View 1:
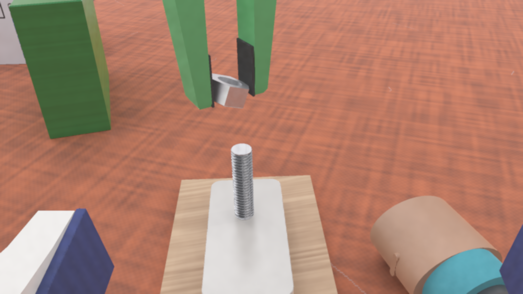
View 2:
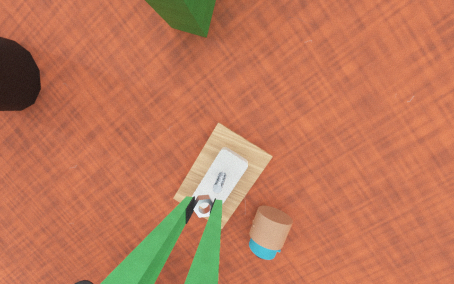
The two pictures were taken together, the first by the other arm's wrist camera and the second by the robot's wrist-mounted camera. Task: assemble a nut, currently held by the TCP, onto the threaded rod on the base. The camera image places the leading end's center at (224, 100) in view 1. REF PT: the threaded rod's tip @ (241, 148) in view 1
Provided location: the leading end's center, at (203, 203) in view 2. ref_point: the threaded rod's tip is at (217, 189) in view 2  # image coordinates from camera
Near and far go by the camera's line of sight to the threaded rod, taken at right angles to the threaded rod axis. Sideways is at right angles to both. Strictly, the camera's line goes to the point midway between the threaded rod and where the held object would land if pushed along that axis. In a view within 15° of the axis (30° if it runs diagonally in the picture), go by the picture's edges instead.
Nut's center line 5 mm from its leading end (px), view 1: (228, 86)
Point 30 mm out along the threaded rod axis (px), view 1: (237, 72)
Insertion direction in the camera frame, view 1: [0.01, 0.85, 0.53]
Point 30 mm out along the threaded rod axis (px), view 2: (209, 208)
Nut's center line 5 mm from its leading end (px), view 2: (204, 206)
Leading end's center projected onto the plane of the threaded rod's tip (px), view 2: (209, 189)
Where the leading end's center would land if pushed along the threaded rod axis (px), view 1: (227, 155)
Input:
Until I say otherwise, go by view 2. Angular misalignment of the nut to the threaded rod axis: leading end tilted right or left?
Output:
Left
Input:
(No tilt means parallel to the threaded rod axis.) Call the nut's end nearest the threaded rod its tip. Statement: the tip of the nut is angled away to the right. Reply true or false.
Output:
false
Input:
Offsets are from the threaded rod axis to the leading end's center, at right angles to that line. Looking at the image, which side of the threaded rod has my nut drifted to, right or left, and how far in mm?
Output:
Left, 5 mm
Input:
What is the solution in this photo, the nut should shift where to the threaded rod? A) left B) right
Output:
B
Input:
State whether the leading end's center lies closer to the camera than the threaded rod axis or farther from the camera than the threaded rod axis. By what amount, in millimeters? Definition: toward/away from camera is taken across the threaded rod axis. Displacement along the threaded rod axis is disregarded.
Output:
Farther, 3 mm
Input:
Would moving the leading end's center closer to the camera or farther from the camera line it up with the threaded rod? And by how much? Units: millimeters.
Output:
Closer, 3 mm
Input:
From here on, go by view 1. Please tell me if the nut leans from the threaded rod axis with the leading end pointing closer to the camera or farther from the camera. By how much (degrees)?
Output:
Closer, 10 deg
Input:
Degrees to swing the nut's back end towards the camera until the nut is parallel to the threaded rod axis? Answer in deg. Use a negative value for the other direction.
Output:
10
